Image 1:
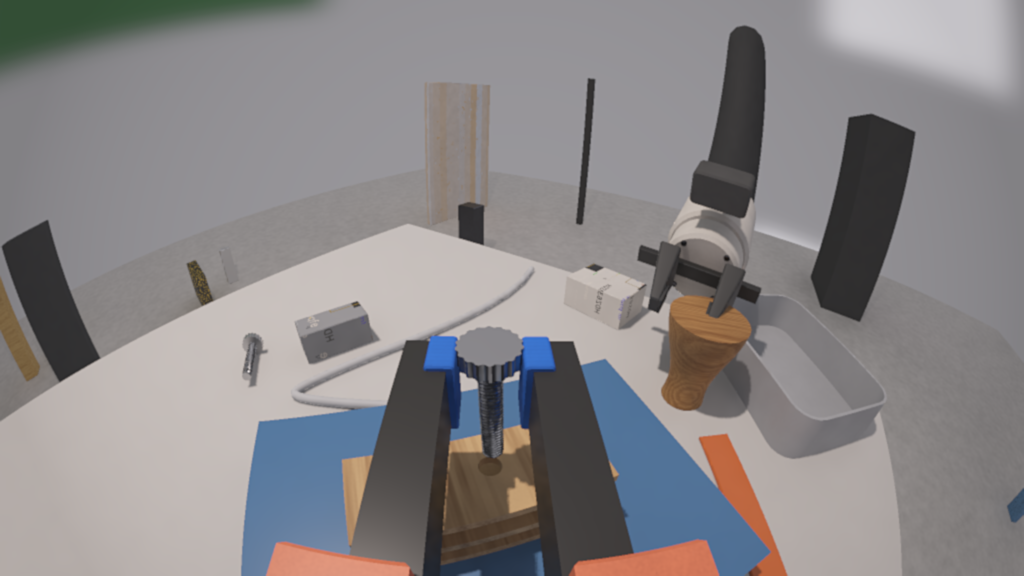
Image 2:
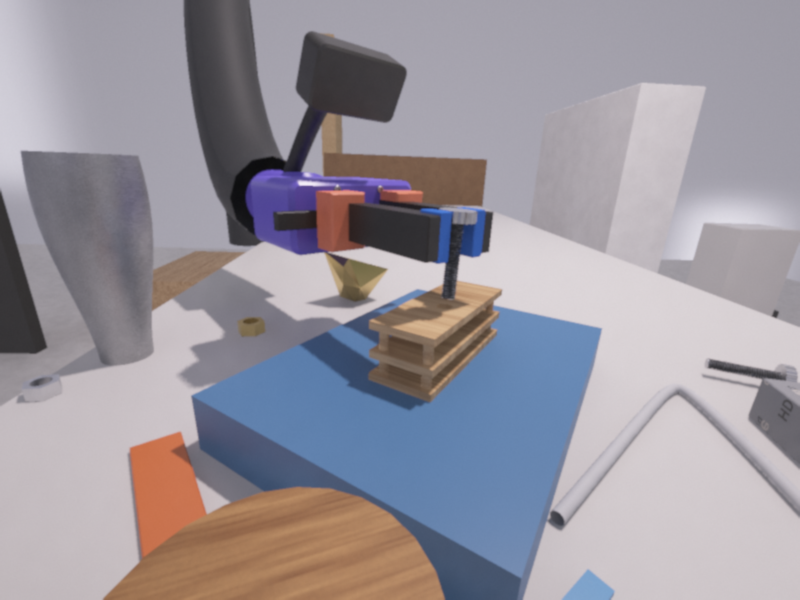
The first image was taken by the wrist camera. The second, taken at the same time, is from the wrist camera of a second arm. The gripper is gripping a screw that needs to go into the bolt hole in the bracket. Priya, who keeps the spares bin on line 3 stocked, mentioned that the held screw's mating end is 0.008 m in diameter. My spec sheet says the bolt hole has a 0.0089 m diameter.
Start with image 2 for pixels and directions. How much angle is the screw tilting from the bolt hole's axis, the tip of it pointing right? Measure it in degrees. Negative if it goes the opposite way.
-2
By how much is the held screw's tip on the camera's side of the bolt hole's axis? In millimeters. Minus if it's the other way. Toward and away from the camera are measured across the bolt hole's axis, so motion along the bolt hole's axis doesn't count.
2.7
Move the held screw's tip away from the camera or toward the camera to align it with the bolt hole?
away
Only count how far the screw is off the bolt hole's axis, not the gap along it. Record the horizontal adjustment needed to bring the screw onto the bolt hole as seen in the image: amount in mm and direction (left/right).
1.5 mm left
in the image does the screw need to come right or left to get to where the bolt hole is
left
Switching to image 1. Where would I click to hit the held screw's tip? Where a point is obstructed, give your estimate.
(492, 450)
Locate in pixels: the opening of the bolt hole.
(490, 466)
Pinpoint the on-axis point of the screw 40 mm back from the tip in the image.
(489, 363)
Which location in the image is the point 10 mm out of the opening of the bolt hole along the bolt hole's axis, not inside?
(490, 450)
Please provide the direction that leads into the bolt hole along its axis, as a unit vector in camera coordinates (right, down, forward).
[-0.04, 0.88, 0.47]
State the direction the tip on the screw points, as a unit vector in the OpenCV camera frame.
[-0.01, 0.89, 0.45]
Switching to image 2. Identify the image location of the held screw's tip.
(448, 297)
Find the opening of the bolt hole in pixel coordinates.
(444, 306)
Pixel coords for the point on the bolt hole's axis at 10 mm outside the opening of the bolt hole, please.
(446, 289)
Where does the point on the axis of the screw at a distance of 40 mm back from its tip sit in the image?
(456, 223)
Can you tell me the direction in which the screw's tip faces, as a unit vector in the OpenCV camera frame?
[-0.07, 0.94, 0.33]
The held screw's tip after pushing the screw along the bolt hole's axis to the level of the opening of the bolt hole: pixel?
(447, 308)
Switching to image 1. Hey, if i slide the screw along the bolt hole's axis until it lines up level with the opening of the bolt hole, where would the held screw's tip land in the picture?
(492, 459)
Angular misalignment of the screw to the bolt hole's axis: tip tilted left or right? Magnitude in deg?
right, 1°
